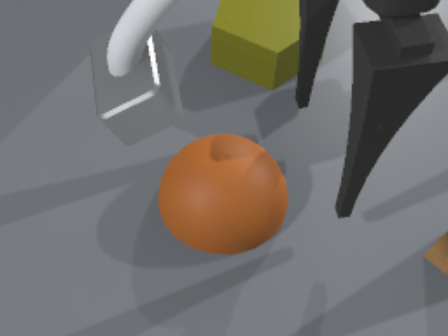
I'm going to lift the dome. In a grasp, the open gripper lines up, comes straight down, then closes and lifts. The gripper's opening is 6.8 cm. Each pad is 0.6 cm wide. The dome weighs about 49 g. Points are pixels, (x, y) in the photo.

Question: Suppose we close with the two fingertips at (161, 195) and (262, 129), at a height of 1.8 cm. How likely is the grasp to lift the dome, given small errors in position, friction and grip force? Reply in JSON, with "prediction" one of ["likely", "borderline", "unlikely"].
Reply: {"prediction": "borderline"}
